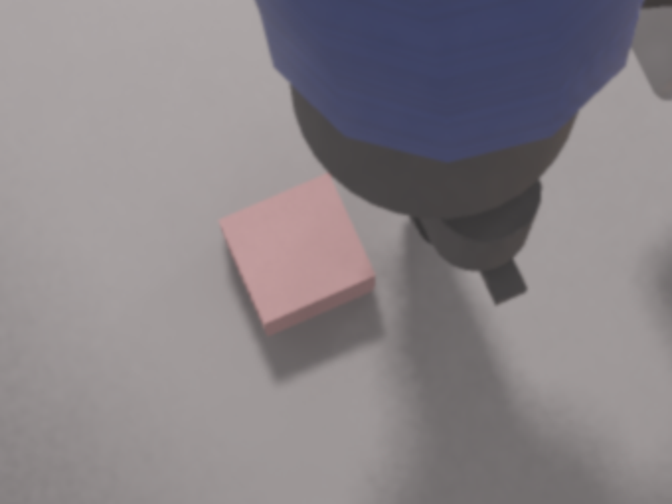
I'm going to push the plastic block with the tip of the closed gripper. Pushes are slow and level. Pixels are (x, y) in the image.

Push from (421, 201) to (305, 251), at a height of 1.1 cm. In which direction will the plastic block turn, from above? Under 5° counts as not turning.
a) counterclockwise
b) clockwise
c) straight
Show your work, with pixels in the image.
In the image, it goes mostly left.
The center of mass is at (297, 255).
The push's line passes through the center of mass.
Pushing left, through the center of mass, slides it with almost no turn.
Answer: c
